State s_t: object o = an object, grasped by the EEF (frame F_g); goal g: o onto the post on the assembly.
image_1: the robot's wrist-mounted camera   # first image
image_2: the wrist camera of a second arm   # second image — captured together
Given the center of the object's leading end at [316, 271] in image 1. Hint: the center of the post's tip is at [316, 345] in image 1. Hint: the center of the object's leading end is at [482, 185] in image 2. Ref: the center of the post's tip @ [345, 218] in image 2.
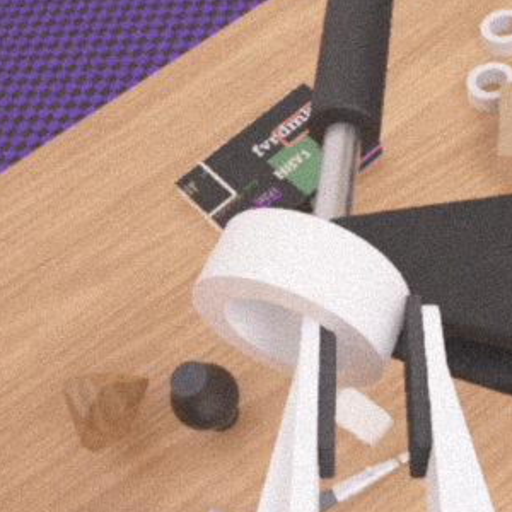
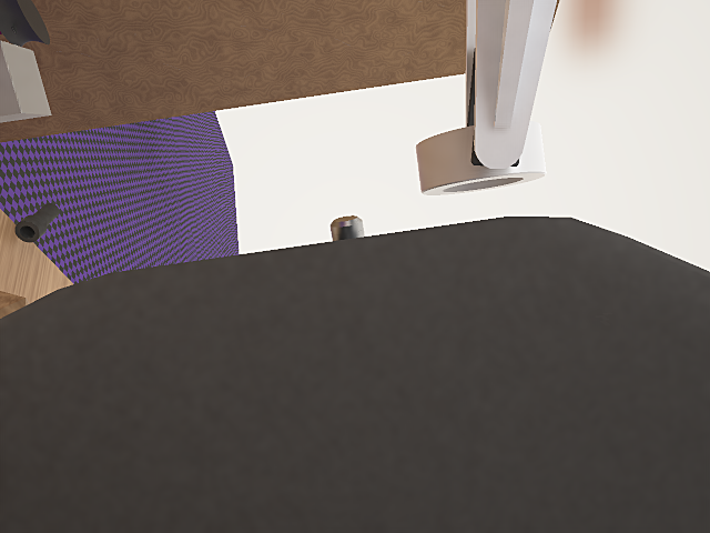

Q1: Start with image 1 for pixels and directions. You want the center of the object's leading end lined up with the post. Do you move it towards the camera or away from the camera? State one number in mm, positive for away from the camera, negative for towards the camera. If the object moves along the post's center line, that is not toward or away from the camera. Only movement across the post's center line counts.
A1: +33.2

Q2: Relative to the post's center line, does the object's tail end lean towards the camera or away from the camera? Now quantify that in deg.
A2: Away, 2 deg

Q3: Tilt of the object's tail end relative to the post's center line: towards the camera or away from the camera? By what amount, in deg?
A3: Away, 2 deg

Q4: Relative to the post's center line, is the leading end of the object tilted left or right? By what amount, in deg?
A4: Right, 15 deg
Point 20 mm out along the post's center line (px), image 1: [303, 449]
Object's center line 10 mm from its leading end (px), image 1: [289, 330]
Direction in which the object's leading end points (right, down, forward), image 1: [0.36, -0.83, 0.43]
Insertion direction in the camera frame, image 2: [0.15, 0.95, 0.29]
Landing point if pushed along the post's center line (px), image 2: [483, 201]
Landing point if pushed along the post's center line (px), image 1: [319, 249]
